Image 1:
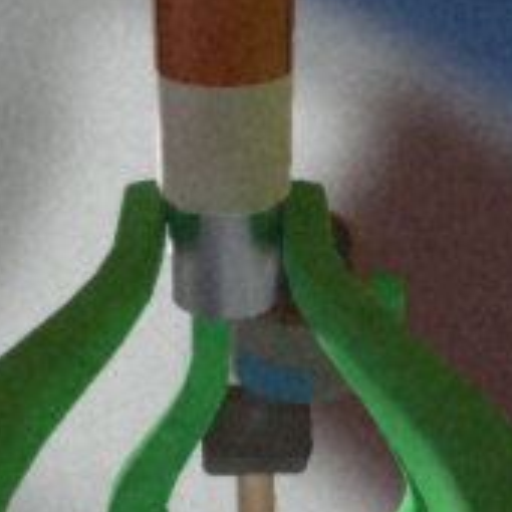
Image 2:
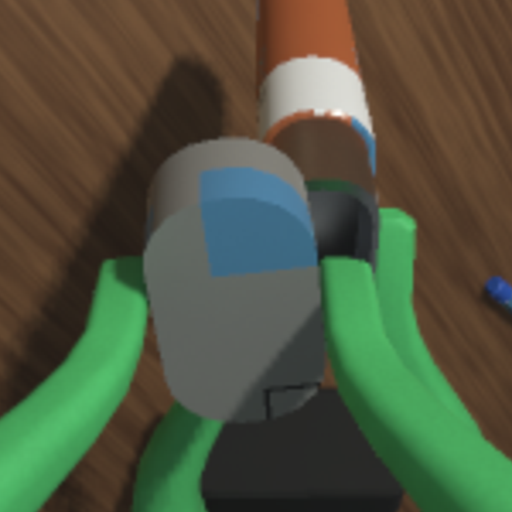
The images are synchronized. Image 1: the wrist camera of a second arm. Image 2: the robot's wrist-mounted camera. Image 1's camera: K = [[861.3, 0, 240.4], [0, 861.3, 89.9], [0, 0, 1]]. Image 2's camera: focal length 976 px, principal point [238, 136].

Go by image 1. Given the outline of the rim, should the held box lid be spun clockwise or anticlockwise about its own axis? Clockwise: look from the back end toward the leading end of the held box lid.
clockwise
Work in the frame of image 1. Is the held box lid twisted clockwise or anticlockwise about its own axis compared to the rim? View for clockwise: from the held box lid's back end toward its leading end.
anticlockwise
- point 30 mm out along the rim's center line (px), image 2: [334, 411]
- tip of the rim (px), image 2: [321, 270]
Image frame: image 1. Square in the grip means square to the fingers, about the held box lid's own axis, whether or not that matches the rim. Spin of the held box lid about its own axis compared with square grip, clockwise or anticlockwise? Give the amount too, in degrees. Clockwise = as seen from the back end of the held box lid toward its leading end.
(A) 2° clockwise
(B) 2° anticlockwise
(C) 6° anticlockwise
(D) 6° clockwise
C
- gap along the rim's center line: 5.0 mm
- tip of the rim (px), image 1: [224, 257]
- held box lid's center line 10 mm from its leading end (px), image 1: [296, 304]
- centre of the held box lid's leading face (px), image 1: [300, 257]
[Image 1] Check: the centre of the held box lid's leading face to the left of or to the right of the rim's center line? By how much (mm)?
13.4 mm right
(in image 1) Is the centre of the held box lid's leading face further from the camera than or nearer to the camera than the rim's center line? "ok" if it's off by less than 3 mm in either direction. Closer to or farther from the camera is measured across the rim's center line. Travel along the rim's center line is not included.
further
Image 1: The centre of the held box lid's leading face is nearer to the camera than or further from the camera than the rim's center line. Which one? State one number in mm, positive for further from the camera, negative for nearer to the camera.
8.4
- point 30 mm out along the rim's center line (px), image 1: [225, 398]
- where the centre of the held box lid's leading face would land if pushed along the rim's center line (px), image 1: [301, 233]
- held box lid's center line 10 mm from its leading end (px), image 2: [236, 295]
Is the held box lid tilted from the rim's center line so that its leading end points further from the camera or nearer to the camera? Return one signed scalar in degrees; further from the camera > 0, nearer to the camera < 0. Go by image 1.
0
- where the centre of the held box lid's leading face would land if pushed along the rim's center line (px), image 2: [234, 232]
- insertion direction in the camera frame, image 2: [0.01, -0.52, 0.85]
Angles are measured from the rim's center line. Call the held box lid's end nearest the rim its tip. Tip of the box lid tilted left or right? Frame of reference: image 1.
Right
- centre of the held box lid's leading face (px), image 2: [234, 252]
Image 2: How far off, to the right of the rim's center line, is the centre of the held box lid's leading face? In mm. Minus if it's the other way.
-13.6
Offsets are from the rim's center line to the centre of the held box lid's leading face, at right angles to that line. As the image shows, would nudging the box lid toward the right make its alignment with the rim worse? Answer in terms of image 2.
No
